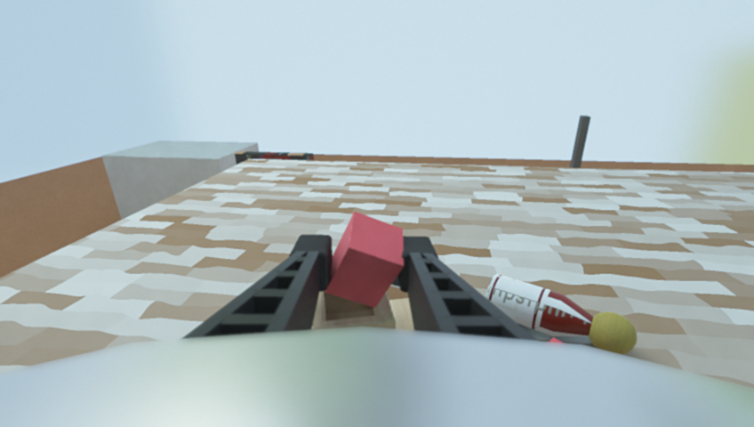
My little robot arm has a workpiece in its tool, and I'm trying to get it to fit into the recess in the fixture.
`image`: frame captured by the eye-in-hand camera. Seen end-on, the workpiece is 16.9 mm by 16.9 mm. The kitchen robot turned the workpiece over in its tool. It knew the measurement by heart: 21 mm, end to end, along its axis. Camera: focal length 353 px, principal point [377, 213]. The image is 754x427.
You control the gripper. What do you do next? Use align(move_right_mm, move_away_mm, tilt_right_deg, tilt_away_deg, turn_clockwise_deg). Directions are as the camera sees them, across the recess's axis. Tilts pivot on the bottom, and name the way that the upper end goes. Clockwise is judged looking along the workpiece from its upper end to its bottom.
align(-1.2, -1.3, -22, 18, -8)
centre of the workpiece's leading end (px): [353, 280]
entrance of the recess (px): [350, 299]
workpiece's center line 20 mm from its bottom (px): [376, 239]
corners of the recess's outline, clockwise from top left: [323, 287], [372, 282], [380, 313], [324, 319]
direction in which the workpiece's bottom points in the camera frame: [-0.39, 0.72, 0.57]
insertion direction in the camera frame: [0.01, 0.93, 0.38]
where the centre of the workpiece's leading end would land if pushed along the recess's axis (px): [354, 296]
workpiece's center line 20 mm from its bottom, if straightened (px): [350, 225]
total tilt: 28°
